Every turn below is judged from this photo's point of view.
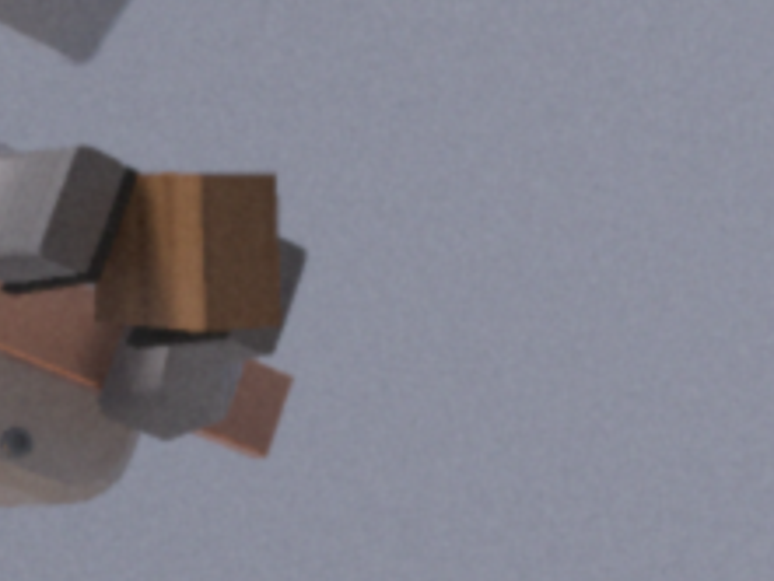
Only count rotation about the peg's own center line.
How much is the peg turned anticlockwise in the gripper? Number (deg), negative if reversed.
25.7
